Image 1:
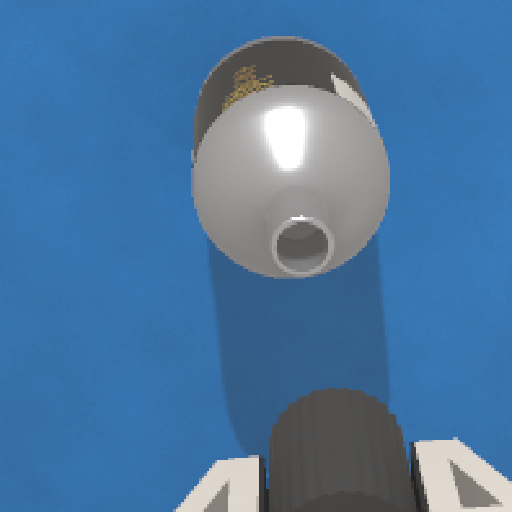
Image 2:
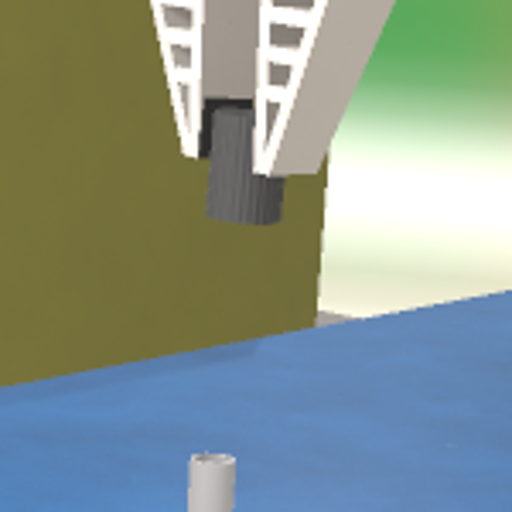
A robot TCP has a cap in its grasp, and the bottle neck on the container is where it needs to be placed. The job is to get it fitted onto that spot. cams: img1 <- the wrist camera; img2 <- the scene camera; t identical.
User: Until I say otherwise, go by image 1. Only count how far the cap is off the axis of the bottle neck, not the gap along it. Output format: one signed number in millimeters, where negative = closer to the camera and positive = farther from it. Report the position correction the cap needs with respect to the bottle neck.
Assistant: -4.8

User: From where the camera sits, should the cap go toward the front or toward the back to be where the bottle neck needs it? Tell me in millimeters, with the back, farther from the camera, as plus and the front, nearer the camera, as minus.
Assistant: -4.8 mm
